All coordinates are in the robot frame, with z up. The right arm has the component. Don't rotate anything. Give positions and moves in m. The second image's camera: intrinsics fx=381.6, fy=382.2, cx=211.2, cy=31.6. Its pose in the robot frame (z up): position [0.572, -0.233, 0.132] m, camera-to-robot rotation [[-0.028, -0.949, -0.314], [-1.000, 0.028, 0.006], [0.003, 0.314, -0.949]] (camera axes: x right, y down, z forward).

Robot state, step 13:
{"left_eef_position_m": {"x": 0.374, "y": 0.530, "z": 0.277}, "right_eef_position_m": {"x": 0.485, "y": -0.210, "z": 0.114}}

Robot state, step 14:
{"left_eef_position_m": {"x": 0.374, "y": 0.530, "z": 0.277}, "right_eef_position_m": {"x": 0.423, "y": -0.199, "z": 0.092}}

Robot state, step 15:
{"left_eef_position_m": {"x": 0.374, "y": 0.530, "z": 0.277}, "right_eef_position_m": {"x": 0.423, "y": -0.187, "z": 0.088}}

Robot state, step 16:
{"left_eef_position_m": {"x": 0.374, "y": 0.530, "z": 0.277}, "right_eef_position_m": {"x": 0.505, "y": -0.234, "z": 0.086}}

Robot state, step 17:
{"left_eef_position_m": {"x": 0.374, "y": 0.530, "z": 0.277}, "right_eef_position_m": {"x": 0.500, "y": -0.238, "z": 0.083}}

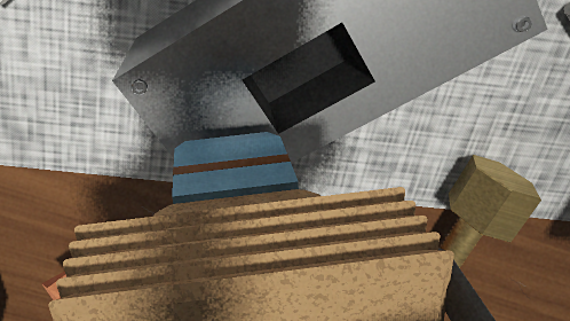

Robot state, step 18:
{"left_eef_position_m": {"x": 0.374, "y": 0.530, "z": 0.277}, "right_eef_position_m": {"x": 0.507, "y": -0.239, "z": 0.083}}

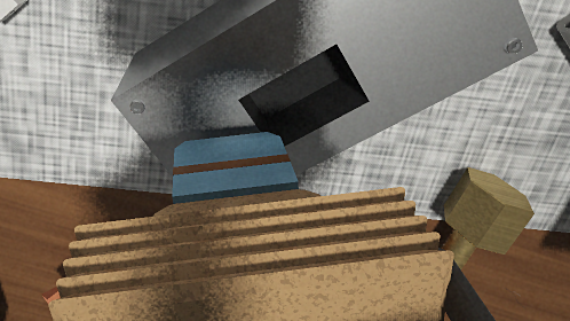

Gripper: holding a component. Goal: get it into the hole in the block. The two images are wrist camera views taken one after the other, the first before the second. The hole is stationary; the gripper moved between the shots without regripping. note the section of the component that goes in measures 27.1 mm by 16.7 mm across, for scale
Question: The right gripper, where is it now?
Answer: {"x": 0.507, "y": -0.239, "z": 0.083}
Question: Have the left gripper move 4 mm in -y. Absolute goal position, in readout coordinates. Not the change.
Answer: {"x": 0.374, "y": 0.526, "z": 0.277}
